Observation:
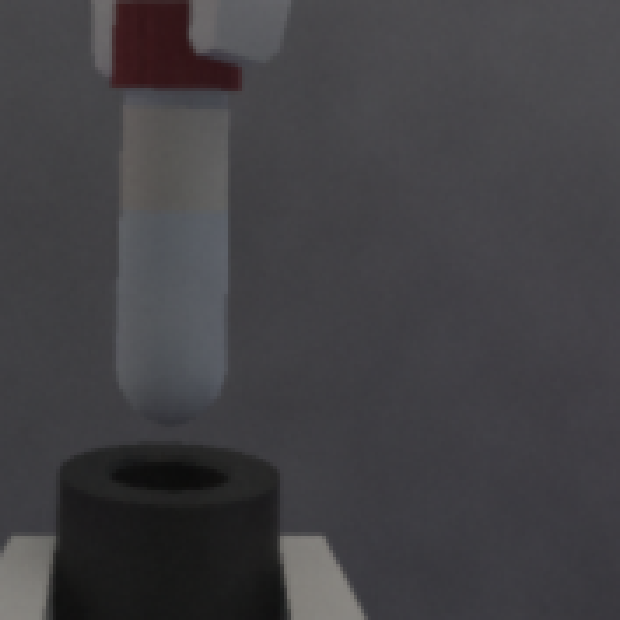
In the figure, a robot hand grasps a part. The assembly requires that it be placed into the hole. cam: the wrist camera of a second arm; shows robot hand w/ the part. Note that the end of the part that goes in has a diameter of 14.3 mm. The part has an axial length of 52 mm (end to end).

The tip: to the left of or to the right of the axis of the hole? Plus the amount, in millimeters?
0.1 mm left
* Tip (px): (169, 422)
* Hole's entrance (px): (169, 472)
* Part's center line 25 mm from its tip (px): (173, 212)
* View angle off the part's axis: 78°
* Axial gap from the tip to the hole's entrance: 5.5 mm
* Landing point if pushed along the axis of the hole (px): (168, 471)
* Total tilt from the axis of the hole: 0°
